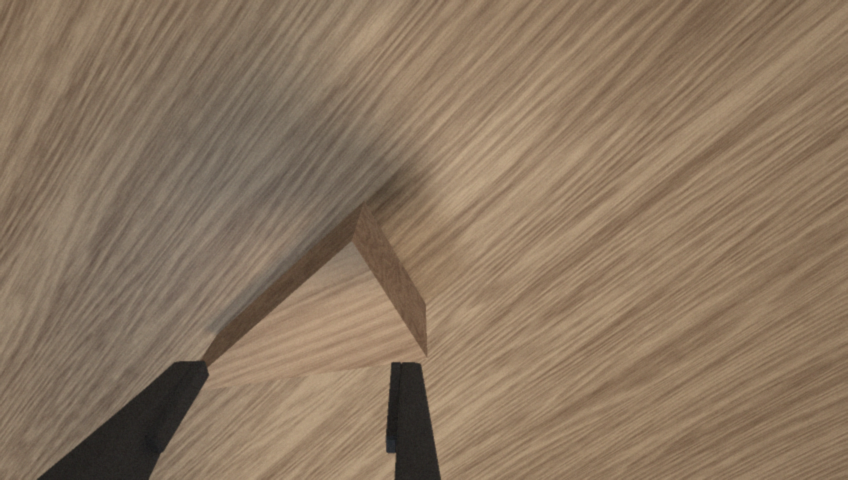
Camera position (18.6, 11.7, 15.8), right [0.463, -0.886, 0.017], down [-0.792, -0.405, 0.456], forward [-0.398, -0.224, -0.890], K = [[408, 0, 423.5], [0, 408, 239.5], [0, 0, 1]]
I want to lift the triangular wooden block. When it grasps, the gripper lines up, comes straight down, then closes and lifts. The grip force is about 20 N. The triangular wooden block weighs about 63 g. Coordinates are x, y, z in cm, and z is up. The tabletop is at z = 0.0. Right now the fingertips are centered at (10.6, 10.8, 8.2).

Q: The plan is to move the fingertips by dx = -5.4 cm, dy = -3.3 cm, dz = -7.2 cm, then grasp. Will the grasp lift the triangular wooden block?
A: No.

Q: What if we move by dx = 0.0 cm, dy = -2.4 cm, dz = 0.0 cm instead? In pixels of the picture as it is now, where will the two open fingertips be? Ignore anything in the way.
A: (302, 398) and (475, 399)

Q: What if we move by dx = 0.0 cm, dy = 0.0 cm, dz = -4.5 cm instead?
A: (268, 270) and (398, 272)

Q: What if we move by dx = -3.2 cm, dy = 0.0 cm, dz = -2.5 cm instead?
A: (218, 375) and (354, 376)

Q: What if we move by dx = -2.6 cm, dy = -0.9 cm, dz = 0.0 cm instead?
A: (216, 441) and (379, 441)

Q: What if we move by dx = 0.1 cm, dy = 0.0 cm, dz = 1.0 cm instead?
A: (190, 394) and (391, 395)

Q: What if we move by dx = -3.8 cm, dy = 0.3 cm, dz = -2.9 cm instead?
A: (209, 376) and (341, 377)
